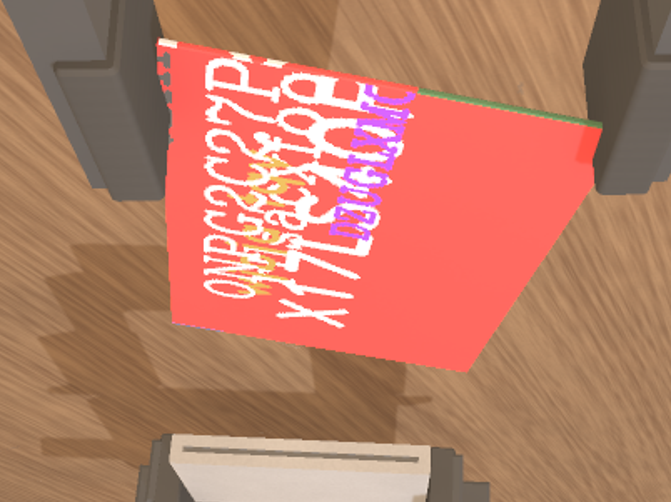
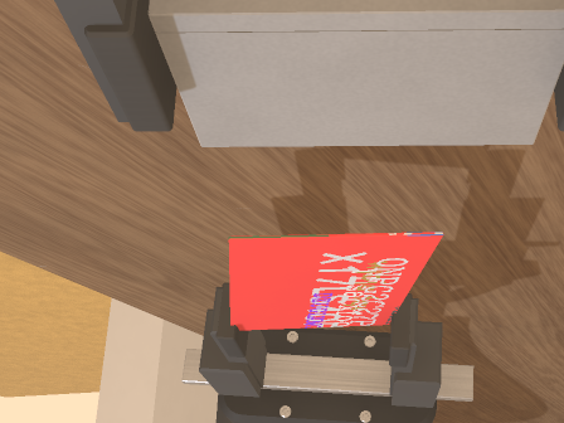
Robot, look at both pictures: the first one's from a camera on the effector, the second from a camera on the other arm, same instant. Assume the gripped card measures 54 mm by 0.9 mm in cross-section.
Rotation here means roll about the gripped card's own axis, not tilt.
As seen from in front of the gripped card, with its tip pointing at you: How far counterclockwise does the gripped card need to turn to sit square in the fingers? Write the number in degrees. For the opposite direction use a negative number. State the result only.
-8.0
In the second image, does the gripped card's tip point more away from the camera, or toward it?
toward
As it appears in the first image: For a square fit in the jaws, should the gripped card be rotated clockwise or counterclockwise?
counterclockwise
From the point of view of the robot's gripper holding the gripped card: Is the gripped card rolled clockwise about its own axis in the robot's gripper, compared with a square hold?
yes
